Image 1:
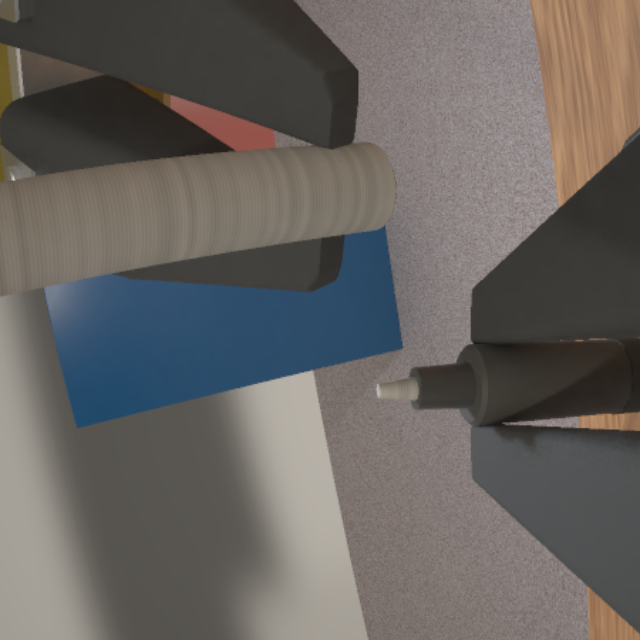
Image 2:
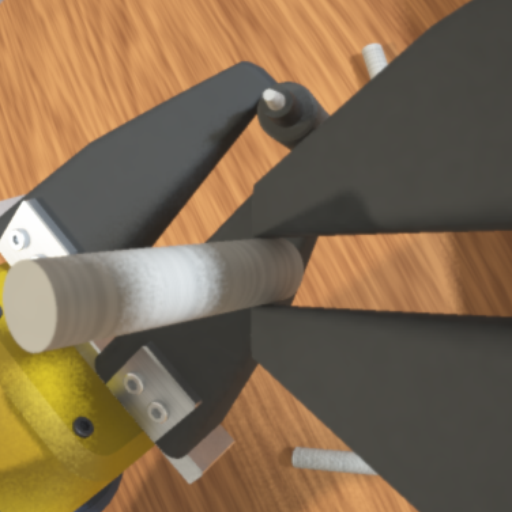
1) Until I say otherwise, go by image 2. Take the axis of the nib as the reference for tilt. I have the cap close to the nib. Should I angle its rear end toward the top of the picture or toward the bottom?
Top
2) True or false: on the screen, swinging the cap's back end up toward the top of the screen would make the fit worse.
False
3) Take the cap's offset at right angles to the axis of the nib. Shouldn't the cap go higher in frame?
Yes
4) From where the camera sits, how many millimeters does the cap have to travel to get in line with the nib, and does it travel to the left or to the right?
2.4 mm, to the left
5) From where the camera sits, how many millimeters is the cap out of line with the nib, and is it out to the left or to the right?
2.4 mm, to the right
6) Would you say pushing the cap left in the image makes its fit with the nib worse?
No
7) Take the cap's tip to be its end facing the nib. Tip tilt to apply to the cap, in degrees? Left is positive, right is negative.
+20.0°
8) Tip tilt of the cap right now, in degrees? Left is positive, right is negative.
-20.0°
